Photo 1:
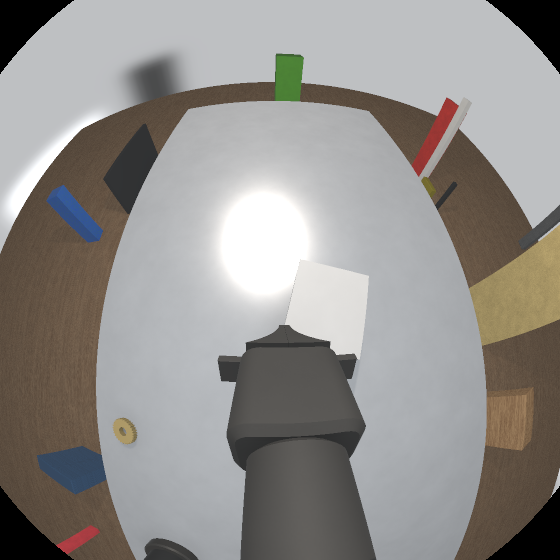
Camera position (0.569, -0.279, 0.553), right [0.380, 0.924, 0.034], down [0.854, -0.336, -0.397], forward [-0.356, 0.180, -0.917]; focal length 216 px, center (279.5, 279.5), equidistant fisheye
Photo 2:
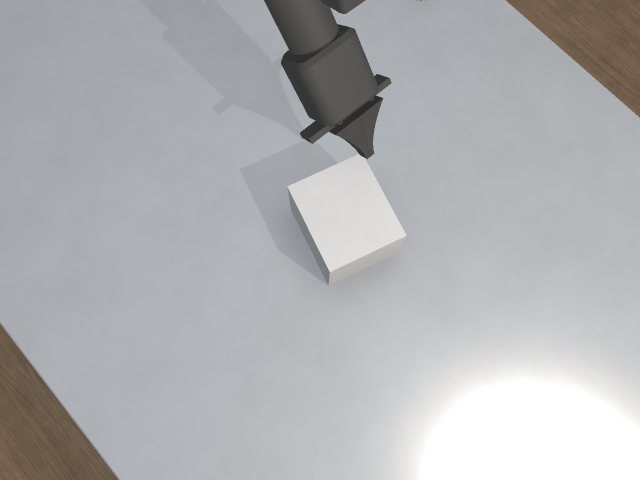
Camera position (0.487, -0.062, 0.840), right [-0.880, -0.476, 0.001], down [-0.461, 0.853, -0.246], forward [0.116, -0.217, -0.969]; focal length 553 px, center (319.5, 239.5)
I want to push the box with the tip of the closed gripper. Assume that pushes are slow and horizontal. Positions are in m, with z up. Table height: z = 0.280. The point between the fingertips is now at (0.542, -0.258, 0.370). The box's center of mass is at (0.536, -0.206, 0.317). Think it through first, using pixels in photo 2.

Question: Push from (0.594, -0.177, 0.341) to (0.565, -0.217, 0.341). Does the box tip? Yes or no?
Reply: Center of mass: (344, 222)
Path: (277, 212) to (324, 191)
The push is 0.061 m up, and the edge of the base is 0.044 m past the center of mass.
Tipping takes table friction over about 0.7, and most tables have less.
Answer: No
